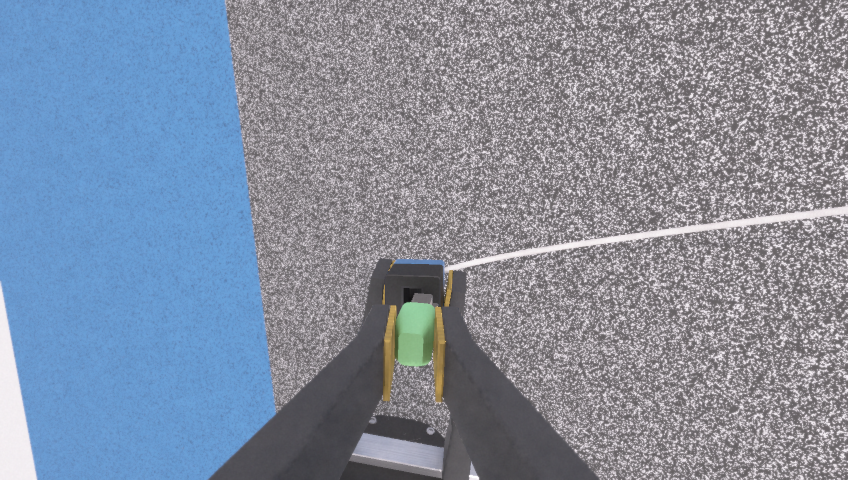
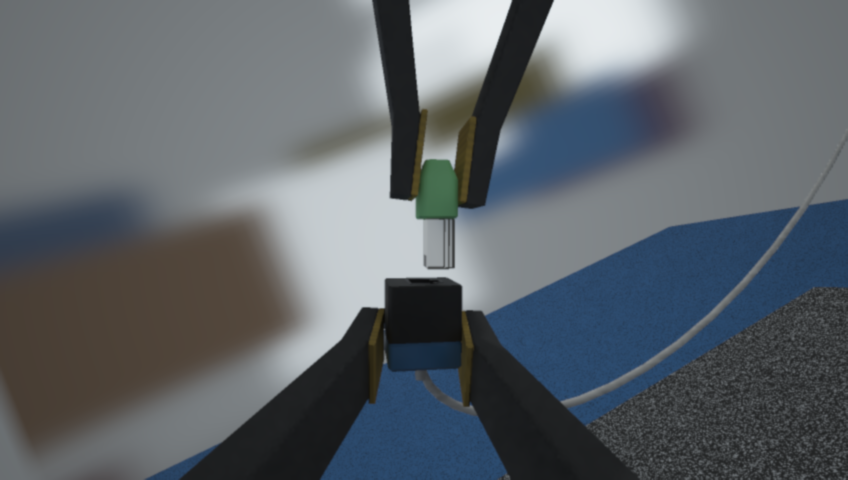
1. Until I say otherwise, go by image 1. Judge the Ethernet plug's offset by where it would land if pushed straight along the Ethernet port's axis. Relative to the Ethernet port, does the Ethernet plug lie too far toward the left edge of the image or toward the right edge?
It lies too far toward the right edge.
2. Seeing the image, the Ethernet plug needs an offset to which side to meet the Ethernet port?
The left
